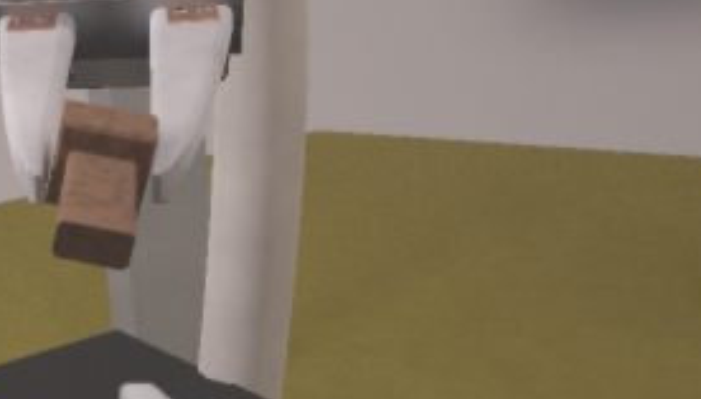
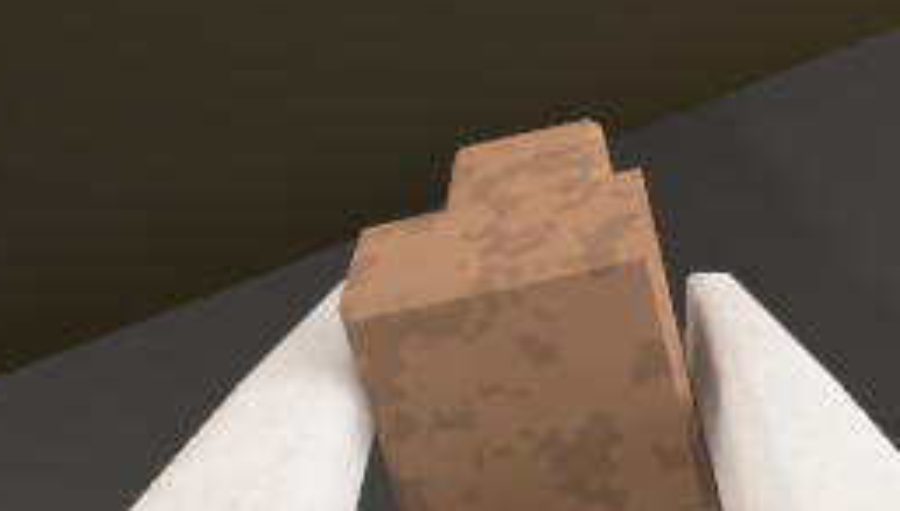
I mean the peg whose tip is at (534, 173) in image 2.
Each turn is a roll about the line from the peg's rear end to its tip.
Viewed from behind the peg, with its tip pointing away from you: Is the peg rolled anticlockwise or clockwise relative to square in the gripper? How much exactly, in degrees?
13° anticlockwise

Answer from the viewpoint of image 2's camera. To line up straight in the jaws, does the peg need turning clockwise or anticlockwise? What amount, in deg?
13° clockwise

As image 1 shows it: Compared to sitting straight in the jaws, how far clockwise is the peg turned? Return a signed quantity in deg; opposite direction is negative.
+13
